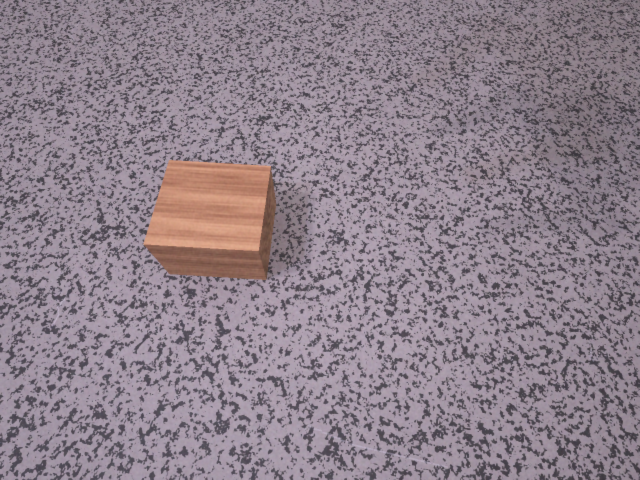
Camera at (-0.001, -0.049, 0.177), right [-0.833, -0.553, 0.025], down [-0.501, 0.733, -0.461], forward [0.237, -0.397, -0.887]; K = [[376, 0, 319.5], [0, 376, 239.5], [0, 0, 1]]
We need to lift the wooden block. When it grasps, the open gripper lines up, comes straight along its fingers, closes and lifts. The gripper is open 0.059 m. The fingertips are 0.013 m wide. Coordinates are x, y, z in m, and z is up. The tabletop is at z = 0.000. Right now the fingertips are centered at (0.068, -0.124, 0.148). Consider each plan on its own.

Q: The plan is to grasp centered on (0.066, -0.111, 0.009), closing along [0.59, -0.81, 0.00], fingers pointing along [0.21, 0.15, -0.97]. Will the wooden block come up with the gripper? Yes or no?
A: Yes

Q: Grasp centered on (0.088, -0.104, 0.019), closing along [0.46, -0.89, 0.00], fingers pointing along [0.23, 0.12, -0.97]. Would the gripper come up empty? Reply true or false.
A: false

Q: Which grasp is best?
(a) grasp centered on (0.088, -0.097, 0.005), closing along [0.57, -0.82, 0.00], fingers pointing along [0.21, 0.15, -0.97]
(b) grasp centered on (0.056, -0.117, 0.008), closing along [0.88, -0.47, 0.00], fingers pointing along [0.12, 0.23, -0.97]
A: (a)

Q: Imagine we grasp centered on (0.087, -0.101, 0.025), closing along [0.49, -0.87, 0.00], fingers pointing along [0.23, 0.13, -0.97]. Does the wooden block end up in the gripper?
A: Yes

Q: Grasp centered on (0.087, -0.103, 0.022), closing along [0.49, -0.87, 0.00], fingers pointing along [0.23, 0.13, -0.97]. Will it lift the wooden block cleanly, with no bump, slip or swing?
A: Yes

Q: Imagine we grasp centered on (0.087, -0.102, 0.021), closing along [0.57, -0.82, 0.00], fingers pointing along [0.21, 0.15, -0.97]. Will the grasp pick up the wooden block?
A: Yes.
